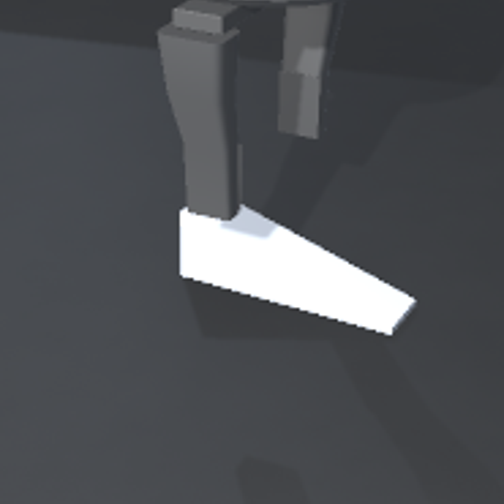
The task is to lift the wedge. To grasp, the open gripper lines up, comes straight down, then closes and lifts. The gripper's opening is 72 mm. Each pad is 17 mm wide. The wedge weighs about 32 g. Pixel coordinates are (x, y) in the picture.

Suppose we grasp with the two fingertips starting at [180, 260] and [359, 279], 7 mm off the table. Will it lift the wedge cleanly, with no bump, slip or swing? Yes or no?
No
